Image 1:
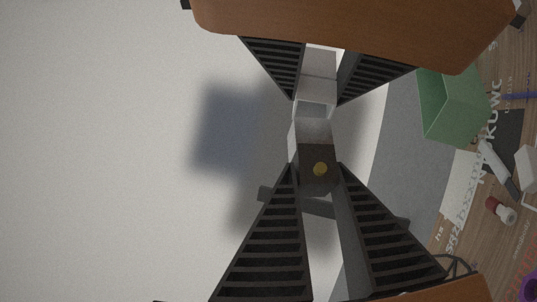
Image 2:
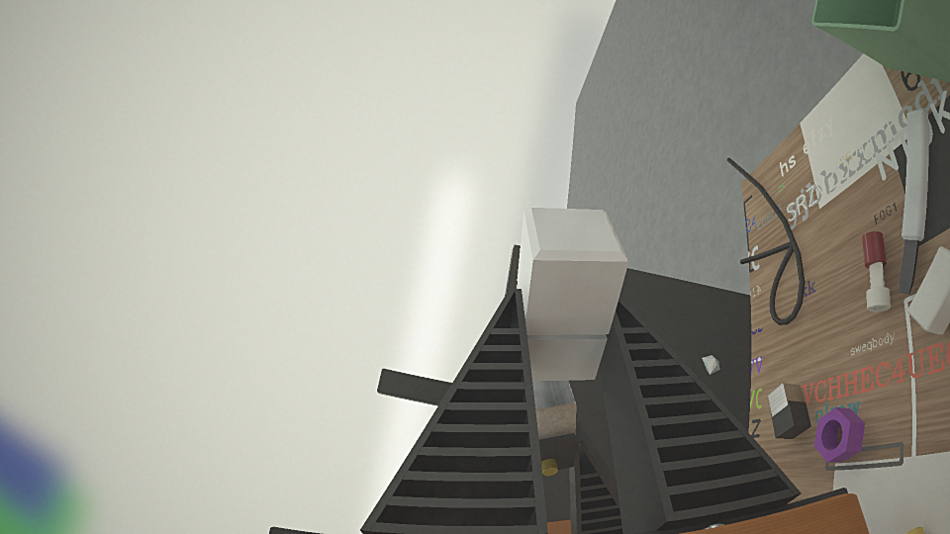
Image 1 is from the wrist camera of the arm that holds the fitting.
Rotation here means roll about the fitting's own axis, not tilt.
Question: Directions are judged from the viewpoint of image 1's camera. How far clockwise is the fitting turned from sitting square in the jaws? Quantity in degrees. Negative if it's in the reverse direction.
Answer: 5
